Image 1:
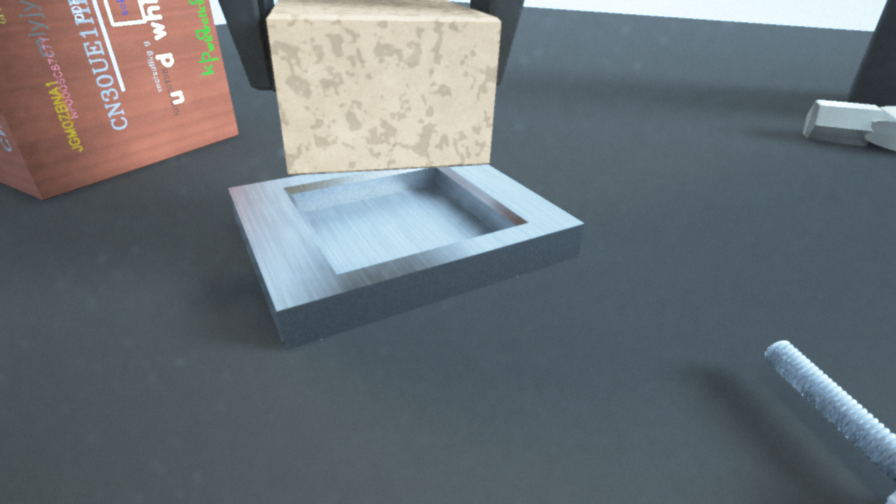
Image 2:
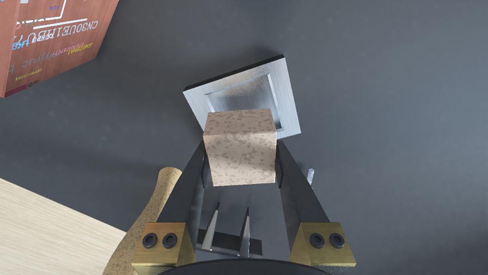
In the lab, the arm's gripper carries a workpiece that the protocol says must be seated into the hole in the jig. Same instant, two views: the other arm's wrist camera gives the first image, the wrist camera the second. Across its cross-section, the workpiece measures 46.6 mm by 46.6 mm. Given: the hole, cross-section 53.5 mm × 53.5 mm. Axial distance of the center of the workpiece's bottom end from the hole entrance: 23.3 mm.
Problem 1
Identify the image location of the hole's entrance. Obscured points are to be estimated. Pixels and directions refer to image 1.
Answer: (398, 204)
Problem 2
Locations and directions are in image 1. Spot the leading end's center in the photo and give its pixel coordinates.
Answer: (380, 139)
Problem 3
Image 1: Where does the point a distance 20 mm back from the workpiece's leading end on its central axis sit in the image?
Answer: (378, 61)
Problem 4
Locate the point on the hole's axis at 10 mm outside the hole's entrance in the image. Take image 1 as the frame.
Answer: (396, 174)
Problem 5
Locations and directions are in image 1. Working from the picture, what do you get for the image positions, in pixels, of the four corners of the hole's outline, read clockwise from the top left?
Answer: (290, 188), (435, 161), (519, 221), (342, 268)
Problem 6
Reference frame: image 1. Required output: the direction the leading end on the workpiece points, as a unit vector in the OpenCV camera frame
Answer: [-0.04, 0.86, 0.51]
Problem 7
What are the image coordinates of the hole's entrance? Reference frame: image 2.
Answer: (246, 113)
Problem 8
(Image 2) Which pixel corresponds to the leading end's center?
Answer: (241, 135)
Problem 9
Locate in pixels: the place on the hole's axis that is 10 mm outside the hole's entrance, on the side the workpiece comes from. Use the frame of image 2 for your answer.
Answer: (246, 119)
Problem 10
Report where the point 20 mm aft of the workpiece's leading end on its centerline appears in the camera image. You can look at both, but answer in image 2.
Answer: (241, 150)
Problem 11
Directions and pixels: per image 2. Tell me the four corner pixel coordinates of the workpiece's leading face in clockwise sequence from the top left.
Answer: (209, 112), (268, 108), (268, 154), (217, 157)
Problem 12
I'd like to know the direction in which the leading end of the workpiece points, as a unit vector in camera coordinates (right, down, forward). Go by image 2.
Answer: [-0.01, -0.56, 0.83]
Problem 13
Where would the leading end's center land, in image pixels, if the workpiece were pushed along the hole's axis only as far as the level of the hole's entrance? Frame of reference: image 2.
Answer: (241, 120)
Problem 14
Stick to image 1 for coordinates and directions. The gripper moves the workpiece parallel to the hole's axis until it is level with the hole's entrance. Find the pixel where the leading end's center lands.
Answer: (385, 215)
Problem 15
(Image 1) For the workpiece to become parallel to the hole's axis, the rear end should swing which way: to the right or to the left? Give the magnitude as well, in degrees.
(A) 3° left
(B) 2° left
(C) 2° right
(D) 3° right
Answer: B
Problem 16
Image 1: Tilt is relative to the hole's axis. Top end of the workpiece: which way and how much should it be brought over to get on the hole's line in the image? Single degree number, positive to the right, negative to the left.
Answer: -2°
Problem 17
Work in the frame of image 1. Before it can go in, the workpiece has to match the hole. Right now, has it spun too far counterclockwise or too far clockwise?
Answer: clockwise
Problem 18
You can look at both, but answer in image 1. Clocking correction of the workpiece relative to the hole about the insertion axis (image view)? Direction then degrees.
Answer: CCW 15 deg
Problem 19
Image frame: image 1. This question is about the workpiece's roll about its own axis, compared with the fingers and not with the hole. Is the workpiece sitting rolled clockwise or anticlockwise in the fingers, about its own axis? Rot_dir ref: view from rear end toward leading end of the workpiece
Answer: anticlockwise
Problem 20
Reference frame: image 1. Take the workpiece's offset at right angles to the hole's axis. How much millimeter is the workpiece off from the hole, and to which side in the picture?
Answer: 4.0 mm to the left
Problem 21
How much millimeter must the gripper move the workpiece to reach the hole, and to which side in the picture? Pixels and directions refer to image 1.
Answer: 4.0 mm to the right
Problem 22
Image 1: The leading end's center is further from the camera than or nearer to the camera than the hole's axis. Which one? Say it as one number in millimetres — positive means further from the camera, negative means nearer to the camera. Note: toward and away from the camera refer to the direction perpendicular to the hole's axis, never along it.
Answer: -7.6
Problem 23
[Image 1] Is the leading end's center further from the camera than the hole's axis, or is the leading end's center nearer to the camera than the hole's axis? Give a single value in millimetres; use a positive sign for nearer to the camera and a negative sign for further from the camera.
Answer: 7.6
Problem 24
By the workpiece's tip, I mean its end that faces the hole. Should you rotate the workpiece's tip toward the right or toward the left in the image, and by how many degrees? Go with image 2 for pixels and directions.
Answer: Toward the right, 2°
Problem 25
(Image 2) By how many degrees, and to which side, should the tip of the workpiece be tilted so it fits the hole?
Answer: 2° to the right
